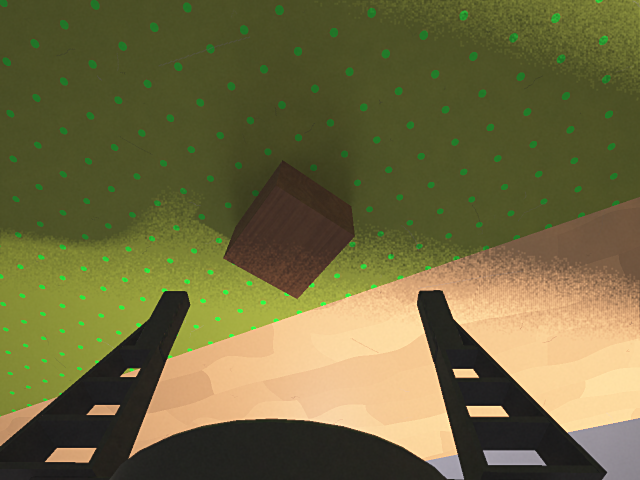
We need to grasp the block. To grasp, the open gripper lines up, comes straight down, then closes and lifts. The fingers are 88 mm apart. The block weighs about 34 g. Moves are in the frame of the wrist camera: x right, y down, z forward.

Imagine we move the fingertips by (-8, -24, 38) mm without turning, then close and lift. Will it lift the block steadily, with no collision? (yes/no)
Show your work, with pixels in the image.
Open fingertips: (199, 237) and (381, 236)
Their height above the table: 18 mm
Way in: clear.
The fingers overlap it by 11 mm from their tips.
Width at the pads: 56 mm
Once gripped, the pads press on it about 25° from head-on.
Weight: about 34 g
Center of mass: (290, 231), 1 mm horizontally from the middle of where it's gripped
The pads can hold that.
Answer: yes

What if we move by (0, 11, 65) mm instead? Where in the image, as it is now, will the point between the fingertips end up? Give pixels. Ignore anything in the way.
(307, 300)

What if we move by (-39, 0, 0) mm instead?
(200, 297)

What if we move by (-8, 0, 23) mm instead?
(287, 290)

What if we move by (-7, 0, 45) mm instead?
(293, 284)

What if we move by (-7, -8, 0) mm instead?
(285, 276)

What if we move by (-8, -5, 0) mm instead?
(282, 285)

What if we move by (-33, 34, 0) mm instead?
(218, 385)
